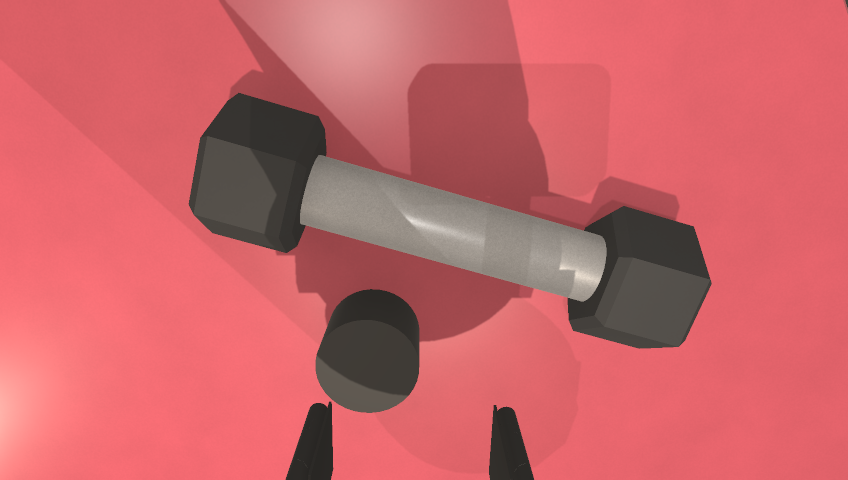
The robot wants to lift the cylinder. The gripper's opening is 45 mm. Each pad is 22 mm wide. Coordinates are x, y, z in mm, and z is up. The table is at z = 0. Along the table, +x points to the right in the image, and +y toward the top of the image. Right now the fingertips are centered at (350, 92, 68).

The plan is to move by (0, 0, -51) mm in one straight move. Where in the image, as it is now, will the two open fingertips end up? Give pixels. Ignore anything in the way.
(353, 349) and (474, 352)

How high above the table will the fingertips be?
17 mm

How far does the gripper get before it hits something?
About 40 mm

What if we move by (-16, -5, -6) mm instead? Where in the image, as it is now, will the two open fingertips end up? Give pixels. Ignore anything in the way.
(281, 438) and (433, 441)

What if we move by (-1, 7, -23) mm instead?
(340, 371) and (481, 374)

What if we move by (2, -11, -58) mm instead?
(360, 367) and (475, 369)

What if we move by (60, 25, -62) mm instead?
(511, 276) and (629, 279)

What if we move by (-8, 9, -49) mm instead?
(329, 330) and (452, 333)

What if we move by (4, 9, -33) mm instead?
(357, 350) and (490, 353)

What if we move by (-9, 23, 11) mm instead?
(284, 385) and (462, 388)
